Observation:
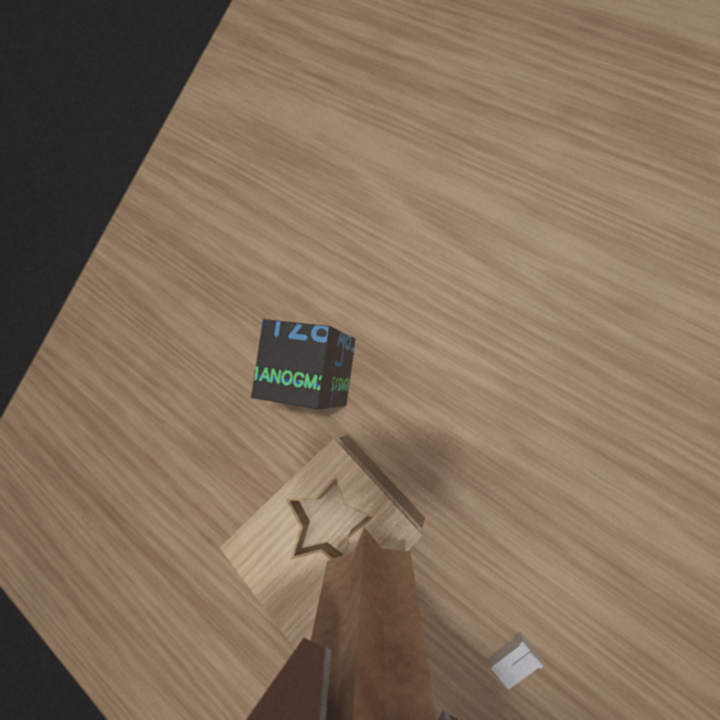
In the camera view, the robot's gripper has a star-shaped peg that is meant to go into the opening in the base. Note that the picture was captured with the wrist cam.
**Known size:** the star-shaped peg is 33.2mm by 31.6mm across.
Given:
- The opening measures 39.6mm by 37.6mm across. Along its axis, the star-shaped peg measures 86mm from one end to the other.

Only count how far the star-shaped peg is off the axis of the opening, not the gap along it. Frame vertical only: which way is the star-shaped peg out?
Toward the bottom

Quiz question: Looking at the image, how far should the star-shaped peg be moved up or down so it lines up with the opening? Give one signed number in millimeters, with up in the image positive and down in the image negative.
+13.3 mm

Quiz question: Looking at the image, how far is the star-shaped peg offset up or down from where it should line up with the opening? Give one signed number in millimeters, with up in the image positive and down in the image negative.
-13.3 mm

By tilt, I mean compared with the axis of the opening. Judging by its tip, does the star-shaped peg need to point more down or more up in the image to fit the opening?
down

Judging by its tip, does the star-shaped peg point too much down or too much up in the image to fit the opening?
up

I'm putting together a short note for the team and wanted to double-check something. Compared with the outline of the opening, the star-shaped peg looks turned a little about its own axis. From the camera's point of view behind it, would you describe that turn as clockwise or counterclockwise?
Counterclockwise

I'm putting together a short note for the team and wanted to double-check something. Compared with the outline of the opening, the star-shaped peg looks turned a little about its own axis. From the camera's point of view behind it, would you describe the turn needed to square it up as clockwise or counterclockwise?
Clockwise

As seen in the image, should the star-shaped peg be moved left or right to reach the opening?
Left

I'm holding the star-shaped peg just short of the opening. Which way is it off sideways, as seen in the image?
Right.
